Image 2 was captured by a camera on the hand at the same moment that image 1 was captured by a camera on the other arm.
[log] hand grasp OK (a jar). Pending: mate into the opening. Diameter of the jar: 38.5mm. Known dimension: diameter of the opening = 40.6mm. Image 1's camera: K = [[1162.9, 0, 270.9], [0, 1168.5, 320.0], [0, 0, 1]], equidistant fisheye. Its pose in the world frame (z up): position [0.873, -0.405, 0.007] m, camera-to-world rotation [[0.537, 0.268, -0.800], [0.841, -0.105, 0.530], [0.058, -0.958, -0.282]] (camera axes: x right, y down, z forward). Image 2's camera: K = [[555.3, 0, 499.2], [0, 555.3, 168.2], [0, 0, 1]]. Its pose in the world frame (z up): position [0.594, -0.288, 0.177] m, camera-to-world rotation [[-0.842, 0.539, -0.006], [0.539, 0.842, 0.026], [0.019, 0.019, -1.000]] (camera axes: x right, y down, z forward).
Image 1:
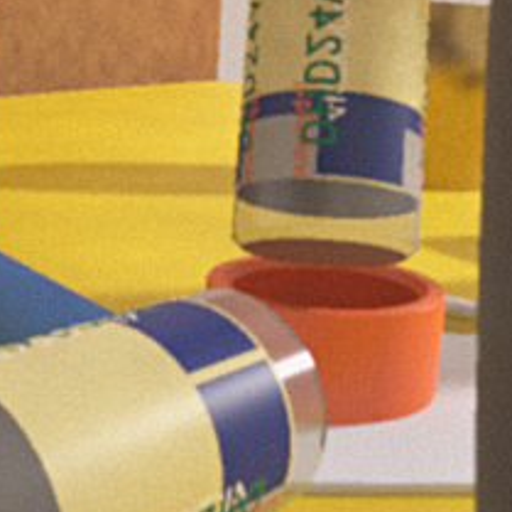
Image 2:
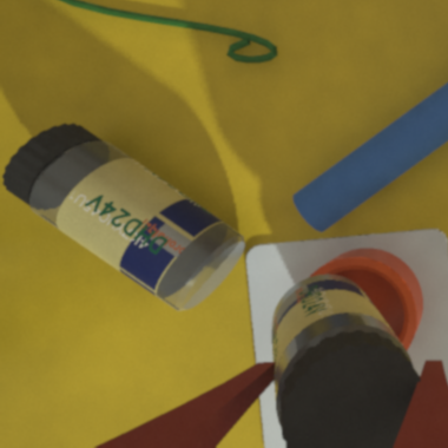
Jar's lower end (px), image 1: (324, 253)
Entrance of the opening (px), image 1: (326, 281)
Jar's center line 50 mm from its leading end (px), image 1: (337, 21)
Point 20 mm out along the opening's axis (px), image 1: (332, 189)
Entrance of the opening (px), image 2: (354, 318)
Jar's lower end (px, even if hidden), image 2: (322, 320)
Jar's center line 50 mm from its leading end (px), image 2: (339, 365)
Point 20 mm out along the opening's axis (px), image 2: (342, 333)
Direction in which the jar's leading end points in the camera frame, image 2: [-0.40, -0.03, 0.92]
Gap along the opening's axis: 8.5 mm
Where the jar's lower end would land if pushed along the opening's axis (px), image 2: (329, 314)
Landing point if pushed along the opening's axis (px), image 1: (321, 293)
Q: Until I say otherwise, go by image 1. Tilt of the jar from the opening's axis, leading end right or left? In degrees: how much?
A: Right, 0.5 deg
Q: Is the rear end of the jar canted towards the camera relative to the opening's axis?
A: No
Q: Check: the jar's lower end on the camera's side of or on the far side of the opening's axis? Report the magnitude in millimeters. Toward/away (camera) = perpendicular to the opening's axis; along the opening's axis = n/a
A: Camera's side, 10.8 mm
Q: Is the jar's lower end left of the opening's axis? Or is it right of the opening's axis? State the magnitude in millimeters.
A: Left, 0.8 mm
